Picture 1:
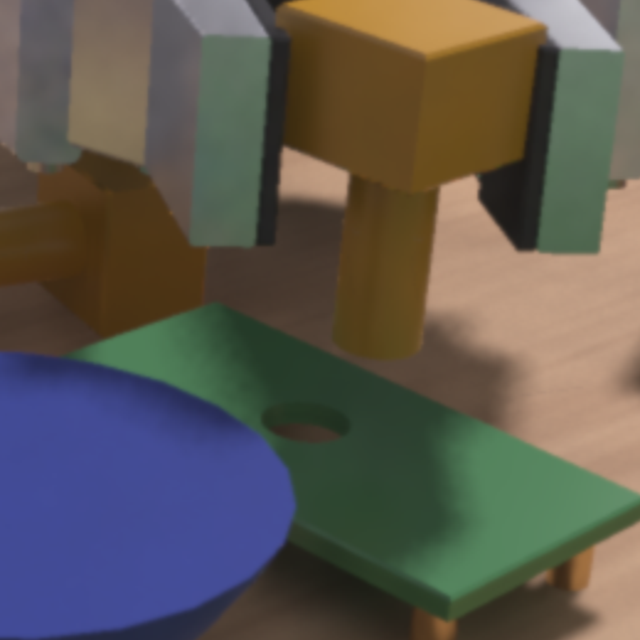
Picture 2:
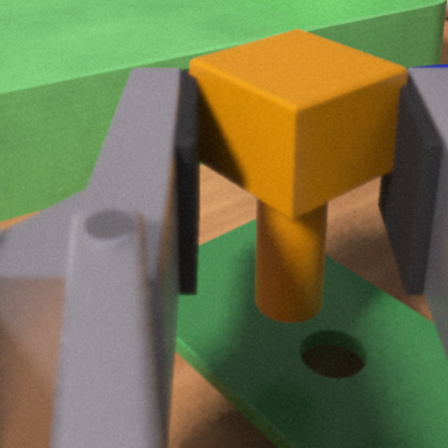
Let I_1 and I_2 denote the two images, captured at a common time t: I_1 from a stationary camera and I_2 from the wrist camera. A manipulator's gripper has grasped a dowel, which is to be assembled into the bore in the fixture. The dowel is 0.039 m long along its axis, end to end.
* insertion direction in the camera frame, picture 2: [0.00, 0.94, 0.33]
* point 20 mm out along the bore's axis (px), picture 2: x=339, y=244
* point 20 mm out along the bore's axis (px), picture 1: x=321, y=261
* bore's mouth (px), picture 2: x=333, y=353
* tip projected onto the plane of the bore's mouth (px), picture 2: x=286, y=354
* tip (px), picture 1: x=376, y=341

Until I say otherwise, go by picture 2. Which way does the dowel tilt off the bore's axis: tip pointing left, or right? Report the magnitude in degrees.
0°

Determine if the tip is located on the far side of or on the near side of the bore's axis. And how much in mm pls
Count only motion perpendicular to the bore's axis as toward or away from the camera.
1 mm to the near side

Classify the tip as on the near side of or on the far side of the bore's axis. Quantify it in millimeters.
1 mm to the near side
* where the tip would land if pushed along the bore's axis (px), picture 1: x=367, y=421
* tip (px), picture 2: x=288, y=299
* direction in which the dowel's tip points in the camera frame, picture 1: [-0.09, 0.90, 0.42]

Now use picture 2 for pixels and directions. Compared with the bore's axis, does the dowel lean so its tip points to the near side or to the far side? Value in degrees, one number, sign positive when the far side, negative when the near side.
0
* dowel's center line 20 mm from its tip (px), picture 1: x=395, y=177
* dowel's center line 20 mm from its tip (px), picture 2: x=292, y=184
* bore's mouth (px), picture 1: x=305, y=421
